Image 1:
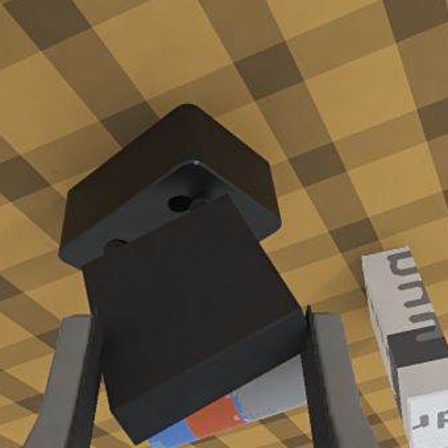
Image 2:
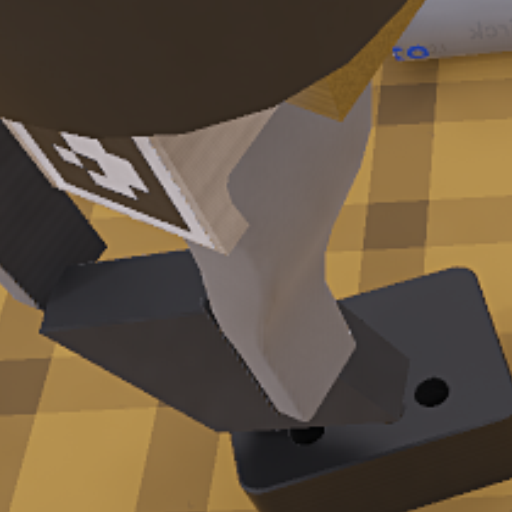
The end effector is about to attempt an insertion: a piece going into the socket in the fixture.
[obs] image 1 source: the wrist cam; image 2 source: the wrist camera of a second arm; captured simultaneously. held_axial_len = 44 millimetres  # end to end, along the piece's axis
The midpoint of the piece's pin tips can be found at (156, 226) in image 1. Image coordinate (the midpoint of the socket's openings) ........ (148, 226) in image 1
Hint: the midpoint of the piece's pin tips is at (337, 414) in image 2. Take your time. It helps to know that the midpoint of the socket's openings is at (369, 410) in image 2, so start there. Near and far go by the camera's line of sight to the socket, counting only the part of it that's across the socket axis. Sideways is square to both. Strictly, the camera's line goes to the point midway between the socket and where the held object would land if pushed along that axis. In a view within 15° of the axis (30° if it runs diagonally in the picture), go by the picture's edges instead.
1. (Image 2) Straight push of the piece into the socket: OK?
No. Swing the piece's tail end 20° right, pivoting on its leading end. Roll it 26° counterclockwise, as seen from its tail end. Shift the piece 0.0049 m right and 0.0012 m to the far side. Then guide it straight in.
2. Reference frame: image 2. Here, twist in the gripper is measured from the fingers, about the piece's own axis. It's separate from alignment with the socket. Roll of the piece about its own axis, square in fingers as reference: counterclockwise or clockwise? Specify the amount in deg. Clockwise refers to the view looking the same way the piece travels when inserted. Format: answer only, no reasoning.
20° counterclockwise
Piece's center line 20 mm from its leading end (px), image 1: (180, 284)
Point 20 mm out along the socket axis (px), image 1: (147, 301)
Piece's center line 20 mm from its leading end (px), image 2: (259, 362)
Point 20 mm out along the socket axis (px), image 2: (339, 340)
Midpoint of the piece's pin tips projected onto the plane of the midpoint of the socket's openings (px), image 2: (344, 427)
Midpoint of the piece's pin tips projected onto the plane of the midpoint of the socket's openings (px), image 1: (156, 213)
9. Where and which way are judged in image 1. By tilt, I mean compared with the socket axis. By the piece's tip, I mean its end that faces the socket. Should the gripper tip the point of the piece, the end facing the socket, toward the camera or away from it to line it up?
Toward the camera
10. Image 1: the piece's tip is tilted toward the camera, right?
no
